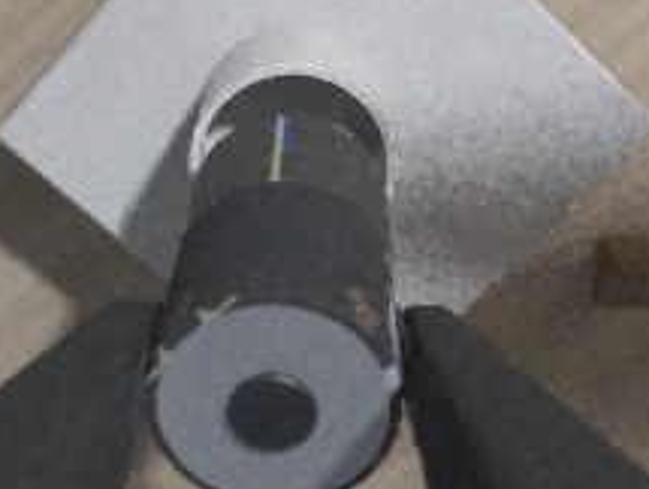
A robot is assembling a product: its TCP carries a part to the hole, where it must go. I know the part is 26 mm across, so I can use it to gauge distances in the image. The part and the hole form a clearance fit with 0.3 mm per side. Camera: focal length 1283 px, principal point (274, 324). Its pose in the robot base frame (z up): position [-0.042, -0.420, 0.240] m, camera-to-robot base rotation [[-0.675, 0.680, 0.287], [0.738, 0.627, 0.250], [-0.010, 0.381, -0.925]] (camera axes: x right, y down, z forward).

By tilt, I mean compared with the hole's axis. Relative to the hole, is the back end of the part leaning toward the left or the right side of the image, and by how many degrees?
Toward the left side, 2 degrees
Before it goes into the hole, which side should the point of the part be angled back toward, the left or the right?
It should be angled back toward the left.
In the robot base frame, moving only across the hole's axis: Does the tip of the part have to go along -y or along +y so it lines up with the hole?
-y
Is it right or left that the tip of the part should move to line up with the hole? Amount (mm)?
right, 0.5 mm
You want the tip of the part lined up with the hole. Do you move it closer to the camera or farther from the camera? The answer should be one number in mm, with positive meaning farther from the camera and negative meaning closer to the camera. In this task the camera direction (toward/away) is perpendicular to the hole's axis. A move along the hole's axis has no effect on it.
-2.3
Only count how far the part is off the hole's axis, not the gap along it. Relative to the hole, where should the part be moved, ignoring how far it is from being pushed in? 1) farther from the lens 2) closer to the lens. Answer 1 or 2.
2
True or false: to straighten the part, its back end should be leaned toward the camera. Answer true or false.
true
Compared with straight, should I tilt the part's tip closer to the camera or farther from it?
Farther from the camera.
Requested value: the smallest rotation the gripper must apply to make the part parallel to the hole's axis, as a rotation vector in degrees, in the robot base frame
[3, -7, 0]
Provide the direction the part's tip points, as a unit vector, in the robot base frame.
[-0.11, -0.06, -0.99]
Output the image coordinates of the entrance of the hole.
(292, 169)
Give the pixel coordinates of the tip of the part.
(289, 203)
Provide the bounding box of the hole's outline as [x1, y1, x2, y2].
[197, 74, 387, 258]
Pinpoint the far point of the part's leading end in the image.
(291, 289)
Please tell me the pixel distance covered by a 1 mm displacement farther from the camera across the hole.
7.0
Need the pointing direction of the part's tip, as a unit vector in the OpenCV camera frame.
[0.04, -0.49, 0.87]
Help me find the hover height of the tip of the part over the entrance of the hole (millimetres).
8.8 mm
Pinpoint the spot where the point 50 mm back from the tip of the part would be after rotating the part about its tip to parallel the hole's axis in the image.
(290, 353)
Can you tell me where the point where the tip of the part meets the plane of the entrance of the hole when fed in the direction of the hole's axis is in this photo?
(289, 185)
